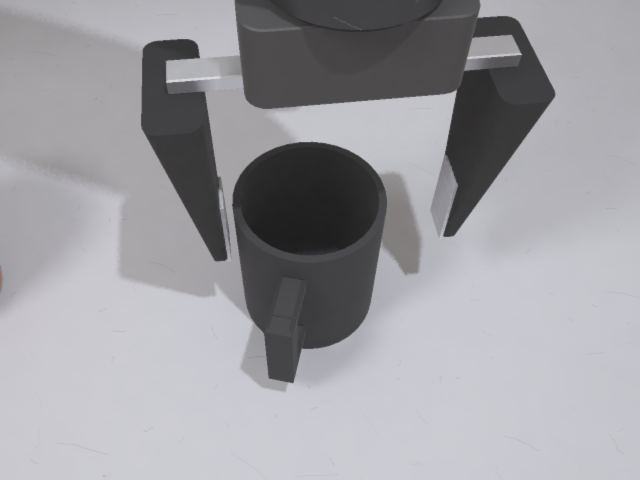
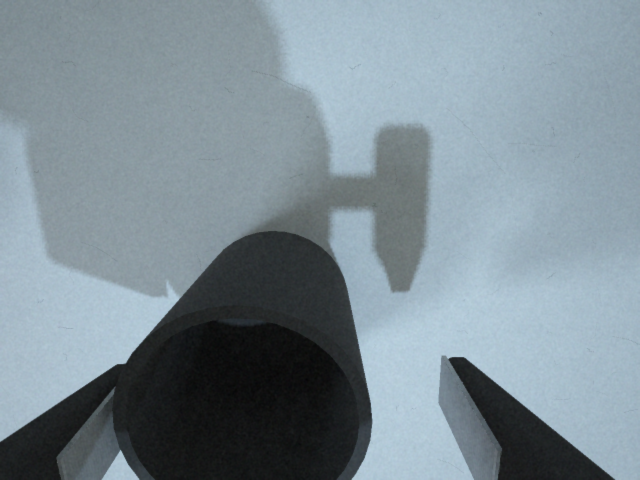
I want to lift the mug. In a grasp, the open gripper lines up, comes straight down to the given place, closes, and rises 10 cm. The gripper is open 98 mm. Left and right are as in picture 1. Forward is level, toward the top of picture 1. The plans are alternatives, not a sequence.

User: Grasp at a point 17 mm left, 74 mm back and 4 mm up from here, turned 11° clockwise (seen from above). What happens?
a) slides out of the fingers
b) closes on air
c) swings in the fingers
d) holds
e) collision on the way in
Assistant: b

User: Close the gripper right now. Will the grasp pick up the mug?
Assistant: Yes.

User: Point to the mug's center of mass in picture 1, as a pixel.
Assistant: (306, 265)
